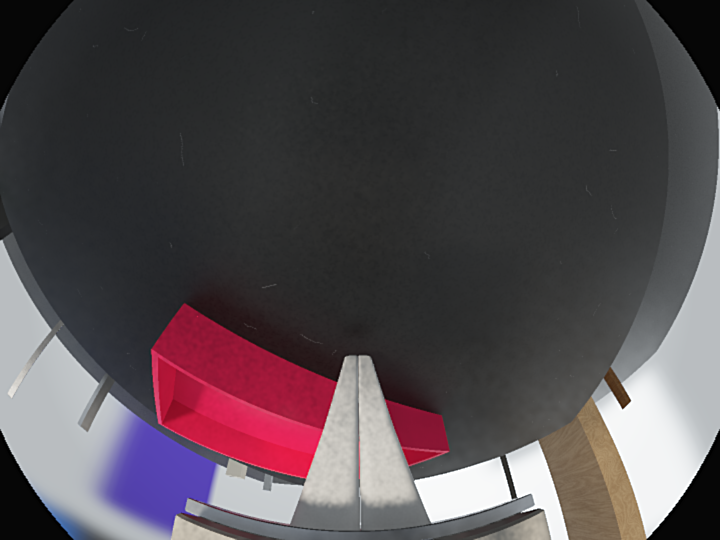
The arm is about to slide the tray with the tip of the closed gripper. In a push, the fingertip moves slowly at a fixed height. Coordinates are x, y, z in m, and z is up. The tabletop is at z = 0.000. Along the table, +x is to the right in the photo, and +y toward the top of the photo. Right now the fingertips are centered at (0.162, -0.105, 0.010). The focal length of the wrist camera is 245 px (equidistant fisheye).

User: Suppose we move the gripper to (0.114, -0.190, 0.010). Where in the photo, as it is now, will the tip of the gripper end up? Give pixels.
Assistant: (296, 420)

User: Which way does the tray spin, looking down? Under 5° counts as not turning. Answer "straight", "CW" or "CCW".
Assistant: straight
